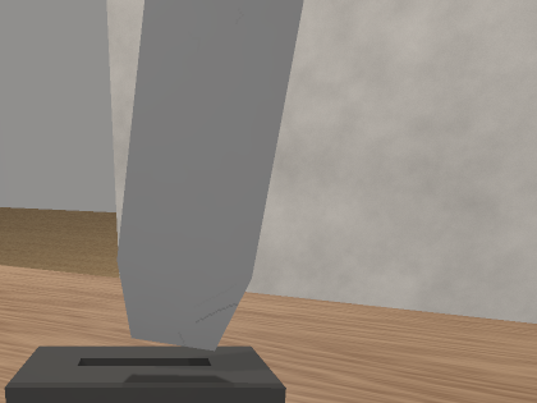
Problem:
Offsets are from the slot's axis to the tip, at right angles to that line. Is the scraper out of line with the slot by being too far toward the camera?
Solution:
Yes
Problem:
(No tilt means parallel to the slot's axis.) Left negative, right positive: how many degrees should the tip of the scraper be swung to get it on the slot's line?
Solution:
7°
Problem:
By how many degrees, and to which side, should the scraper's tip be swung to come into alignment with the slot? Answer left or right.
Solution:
7 degrees, right
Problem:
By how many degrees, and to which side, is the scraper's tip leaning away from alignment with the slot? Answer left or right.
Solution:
7 degrees, left
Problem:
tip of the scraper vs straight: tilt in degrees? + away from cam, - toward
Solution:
+2°
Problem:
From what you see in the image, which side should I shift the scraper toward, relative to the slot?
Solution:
The left
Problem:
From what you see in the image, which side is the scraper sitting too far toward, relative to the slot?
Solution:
The right
